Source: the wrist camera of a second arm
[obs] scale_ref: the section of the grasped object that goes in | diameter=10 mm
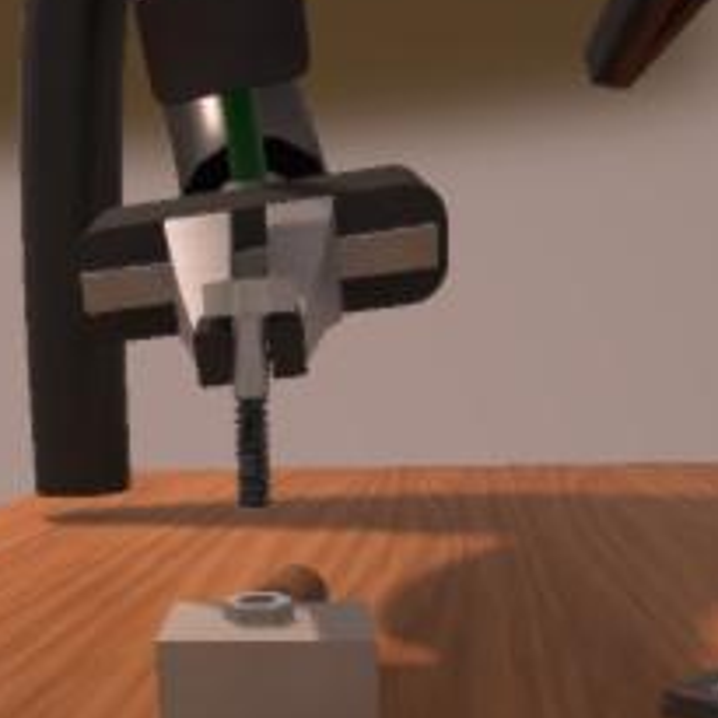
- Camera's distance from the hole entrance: 27.6 cm
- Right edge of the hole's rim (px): (277, 599)
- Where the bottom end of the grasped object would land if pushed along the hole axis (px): (257, 604)
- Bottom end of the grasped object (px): (254, 508)
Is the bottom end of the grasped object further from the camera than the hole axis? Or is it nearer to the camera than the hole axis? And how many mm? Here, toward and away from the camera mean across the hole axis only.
Unclear from this view: somewhere between 15 mm nearer and 2 mm further. A closer look or another angle would help.
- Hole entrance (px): (257, 599)
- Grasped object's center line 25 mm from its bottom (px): (252, 415)
